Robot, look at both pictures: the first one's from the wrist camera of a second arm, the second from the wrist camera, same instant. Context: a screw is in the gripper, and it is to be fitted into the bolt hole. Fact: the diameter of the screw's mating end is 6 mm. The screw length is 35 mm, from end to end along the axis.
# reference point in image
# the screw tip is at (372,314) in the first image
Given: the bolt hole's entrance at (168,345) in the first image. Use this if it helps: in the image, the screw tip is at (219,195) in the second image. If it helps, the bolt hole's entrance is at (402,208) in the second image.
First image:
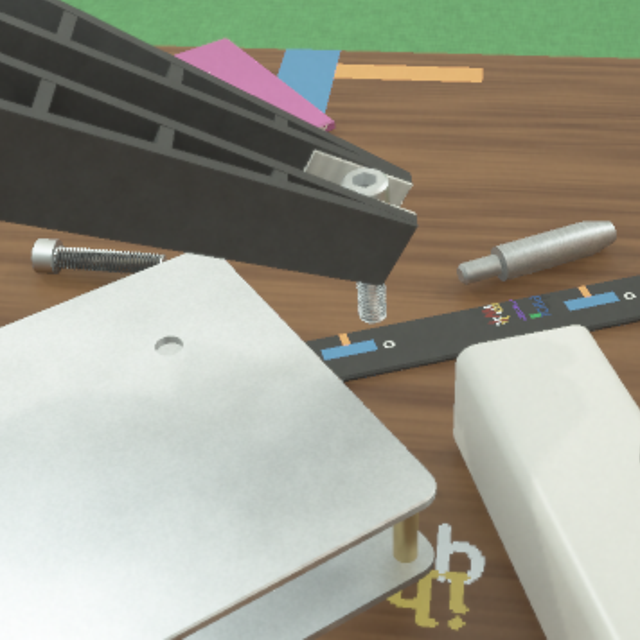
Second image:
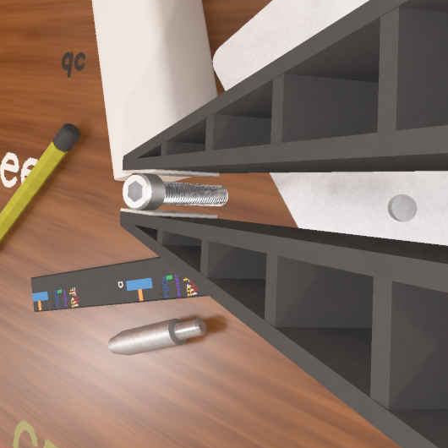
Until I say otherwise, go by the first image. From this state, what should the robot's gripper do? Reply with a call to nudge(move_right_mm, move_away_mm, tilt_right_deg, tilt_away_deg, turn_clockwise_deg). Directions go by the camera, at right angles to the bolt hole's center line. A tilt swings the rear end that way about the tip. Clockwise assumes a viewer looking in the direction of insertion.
nudge(-44.1, 3.9, 2, 0, 0)
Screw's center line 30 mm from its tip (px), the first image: (365,200)
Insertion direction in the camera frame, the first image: [0.06, 0.81, 0.58]
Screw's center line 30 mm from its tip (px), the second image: (148,192)
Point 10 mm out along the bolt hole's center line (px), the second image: (381,207)
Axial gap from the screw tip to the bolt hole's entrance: 0.7 cm
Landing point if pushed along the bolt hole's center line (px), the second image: (235,196)
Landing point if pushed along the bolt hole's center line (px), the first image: (373,341)

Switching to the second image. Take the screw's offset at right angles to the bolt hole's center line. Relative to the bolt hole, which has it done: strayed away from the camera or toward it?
away

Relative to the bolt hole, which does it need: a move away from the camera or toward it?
toward

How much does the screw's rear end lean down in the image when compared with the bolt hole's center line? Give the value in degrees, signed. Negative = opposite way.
-1
